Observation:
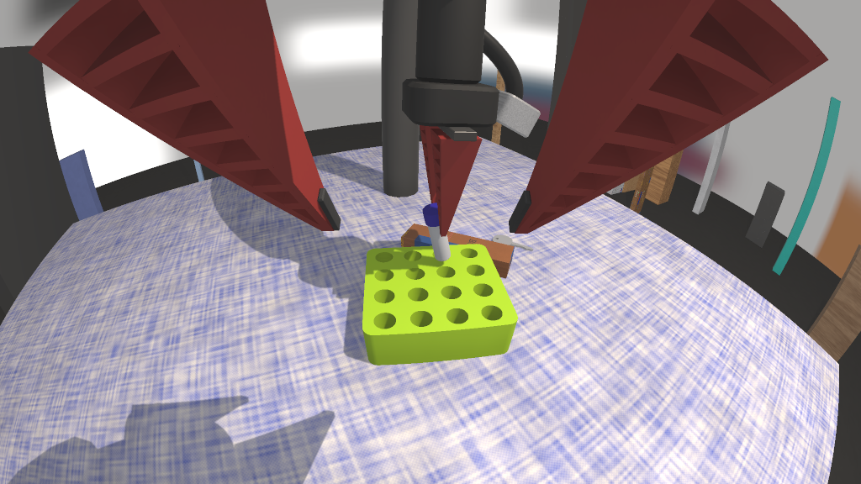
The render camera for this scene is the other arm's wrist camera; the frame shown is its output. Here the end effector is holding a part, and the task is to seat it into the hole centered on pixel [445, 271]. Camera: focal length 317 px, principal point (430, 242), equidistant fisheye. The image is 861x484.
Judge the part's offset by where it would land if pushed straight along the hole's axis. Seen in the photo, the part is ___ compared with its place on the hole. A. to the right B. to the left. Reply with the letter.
B
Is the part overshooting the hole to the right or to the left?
left
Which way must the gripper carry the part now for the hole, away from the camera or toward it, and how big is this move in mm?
Toward the camera, 11.9 mm.
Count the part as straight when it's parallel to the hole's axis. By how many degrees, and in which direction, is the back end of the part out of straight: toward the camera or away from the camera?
9°, toward the camera
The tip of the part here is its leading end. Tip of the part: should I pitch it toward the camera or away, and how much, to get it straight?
Toward, 9°
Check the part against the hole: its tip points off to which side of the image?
Right
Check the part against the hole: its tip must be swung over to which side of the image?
Left
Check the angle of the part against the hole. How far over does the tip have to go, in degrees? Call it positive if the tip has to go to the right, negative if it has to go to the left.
-11°
